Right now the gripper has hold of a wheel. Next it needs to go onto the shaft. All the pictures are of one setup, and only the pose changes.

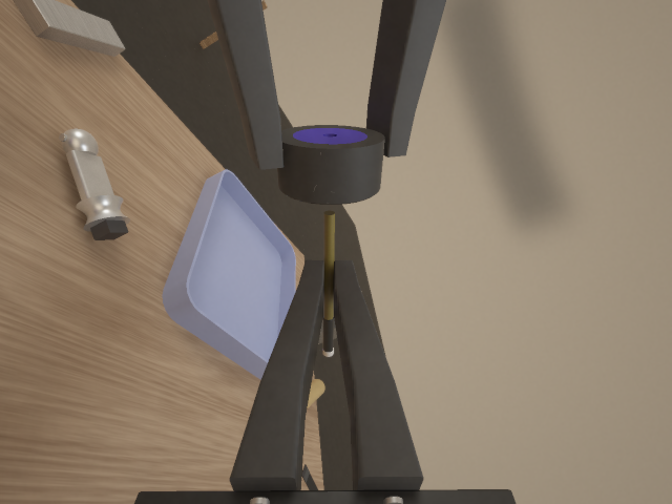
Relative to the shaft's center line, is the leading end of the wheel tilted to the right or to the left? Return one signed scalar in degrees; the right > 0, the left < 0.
0
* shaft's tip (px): [329, 212]
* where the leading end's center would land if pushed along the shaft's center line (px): [329, 212]
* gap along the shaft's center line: 13.2 mm

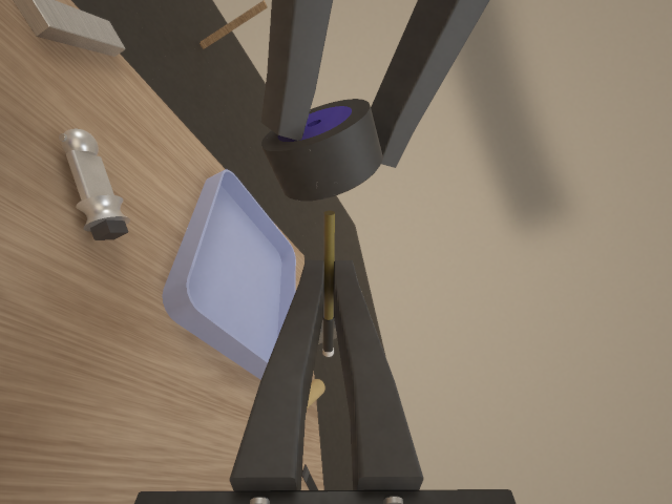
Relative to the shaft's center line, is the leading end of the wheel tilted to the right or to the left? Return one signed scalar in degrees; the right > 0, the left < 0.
19
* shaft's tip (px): [329, 212]
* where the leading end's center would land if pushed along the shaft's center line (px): [331, 214]
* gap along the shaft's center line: 20.0 mm
